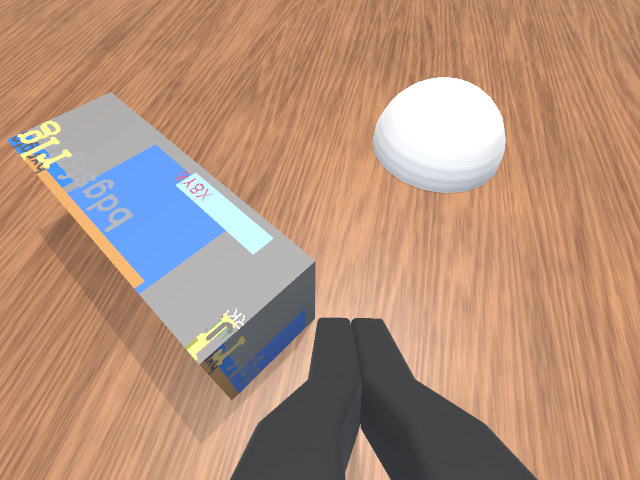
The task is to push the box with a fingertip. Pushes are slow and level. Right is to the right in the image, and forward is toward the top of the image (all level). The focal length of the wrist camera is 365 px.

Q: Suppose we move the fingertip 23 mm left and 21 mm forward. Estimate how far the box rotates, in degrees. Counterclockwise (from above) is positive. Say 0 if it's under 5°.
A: 0

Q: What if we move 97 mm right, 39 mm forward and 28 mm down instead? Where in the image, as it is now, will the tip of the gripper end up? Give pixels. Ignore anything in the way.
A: (572, 273)

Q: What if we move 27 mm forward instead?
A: (346, 260)

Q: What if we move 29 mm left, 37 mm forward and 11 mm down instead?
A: (263, 252)

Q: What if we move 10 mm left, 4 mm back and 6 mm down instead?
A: (314, 359)
